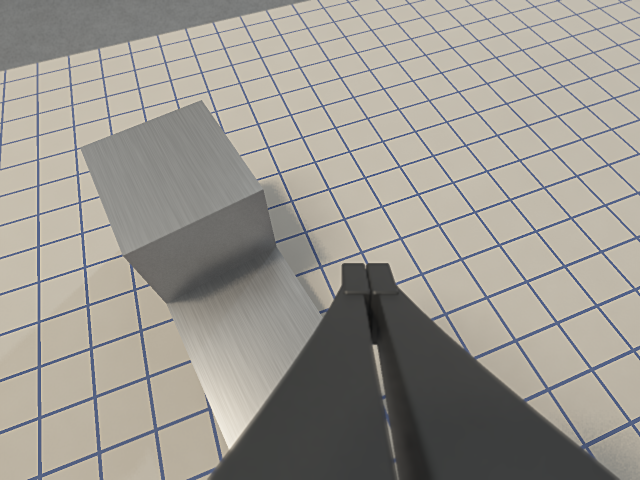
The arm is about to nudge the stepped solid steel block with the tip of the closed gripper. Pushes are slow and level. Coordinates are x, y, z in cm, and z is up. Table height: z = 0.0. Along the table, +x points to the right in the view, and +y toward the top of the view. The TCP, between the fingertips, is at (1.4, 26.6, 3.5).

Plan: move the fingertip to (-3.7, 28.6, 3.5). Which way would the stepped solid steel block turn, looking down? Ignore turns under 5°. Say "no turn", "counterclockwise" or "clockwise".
no turn

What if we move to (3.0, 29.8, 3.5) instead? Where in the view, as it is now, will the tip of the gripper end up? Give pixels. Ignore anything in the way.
(405, 200)

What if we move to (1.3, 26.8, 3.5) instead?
(361, 280)

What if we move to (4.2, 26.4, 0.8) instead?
(437, 325)

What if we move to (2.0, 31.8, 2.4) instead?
(370, 177)
